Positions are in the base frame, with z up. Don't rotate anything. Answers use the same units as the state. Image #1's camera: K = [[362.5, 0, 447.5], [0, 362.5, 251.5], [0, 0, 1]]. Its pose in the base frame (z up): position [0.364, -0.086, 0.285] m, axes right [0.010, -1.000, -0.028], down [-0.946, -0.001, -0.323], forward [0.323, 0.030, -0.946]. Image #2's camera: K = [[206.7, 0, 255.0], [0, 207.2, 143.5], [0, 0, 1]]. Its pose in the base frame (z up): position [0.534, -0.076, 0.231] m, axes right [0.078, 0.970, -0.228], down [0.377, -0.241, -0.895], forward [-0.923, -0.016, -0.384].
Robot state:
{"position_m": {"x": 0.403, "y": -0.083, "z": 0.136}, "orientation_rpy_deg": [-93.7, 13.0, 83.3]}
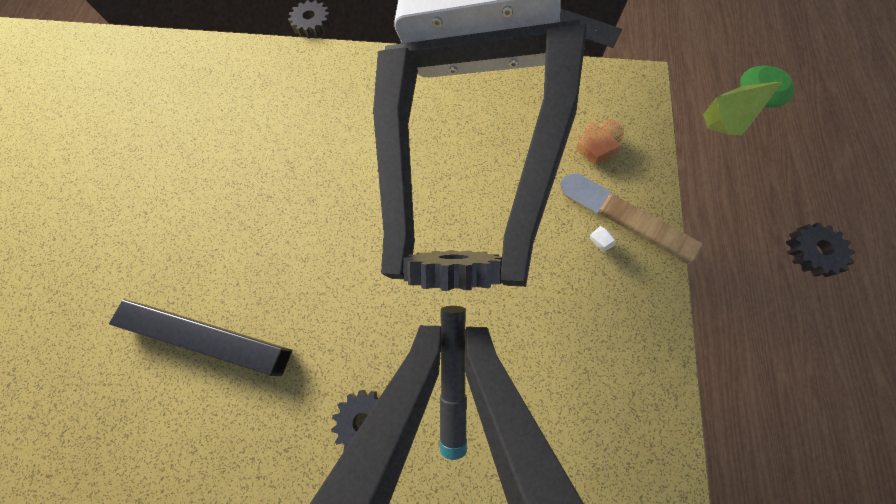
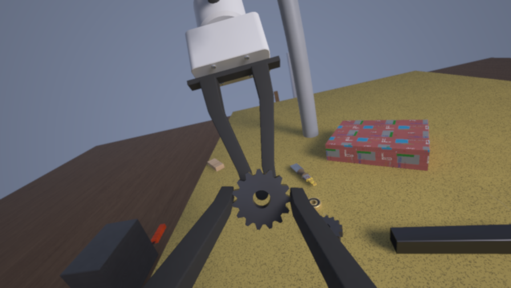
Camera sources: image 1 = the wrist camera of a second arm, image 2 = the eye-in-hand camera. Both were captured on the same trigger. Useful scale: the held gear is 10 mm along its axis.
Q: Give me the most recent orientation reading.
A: [-93.7, 13.0, 83.3]
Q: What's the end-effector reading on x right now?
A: 0.403 m
